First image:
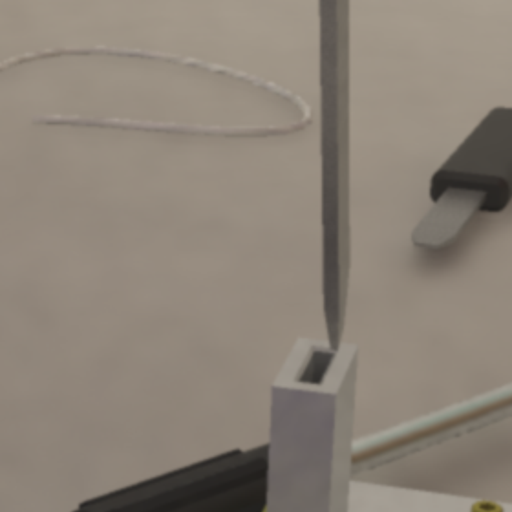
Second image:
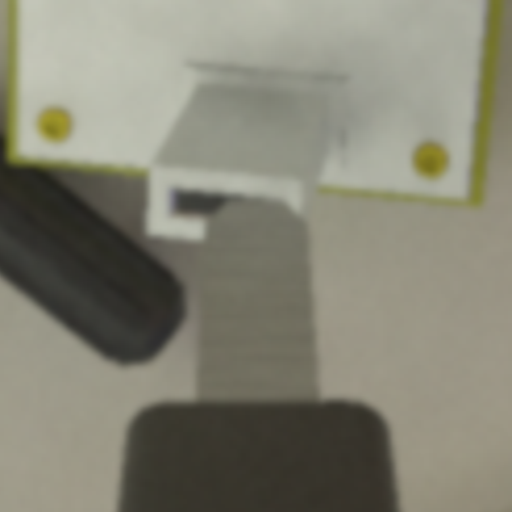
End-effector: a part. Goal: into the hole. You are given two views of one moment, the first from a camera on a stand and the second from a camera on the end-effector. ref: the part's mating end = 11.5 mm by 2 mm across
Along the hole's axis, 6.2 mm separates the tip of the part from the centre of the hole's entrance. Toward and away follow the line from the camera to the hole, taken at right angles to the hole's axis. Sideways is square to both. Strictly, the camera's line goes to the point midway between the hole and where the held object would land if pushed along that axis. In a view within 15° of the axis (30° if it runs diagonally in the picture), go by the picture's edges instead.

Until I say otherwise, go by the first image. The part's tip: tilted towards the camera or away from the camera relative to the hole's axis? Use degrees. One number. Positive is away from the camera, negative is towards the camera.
8

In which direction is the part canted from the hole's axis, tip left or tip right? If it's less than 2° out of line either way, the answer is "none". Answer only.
right

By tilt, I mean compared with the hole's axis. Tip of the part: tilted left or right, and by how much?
Right by 3°

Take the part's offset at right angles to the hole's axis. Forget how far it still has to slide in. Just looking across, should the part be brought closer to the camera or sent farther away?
farther away
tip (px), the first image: (337, 338)
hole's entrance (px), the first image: (316, 364)
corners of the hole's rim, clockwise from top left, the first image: (314, 347), (334, 349), (318, 383), (297, 380)
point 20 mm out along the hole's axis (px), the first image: (323, 229)
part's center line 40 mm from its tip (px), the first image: (335, 57)
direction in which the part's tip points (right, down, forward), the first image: [0.09, 0.87, 0.49]
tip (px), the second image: (256, 203)
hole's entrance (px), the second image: (224, 207)
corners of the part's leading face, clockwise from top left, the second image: (228, 199), (284, 199), (284, 207), (228, 207)
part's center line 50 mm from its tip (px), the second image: (257, 427)
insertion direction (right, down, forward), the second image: [0.15, -0.37, 0.92]
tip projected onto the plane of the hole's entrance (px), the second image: (263, 184)
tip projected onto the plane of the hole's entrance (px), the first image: (334, 380)

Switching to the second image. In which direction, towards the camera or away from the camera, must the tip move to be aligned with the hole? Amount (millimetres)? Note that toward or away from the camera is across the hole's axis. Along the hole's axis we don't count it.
away, 4.7 mm
